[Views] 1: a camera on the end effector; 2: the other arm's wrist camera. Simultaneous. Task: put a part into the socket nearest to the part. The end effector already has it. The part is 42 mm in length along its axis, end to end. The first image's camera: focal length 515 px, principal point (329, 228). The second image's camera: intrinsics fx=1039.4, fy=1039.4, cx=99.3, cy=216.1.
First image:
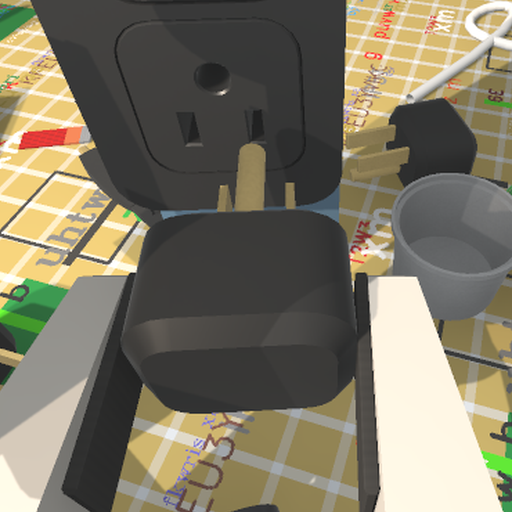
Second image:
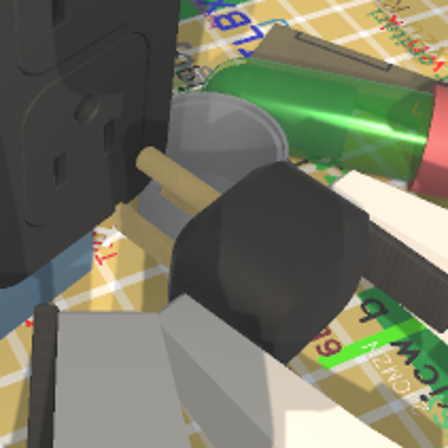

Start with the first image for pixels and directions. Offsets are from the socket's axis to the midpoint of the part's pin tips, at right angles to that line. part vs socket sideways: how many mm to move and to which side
8.0 mm, left
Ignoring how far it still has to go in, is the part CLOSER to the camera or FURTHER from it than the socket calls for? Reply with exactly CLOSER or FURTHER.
FURTHER
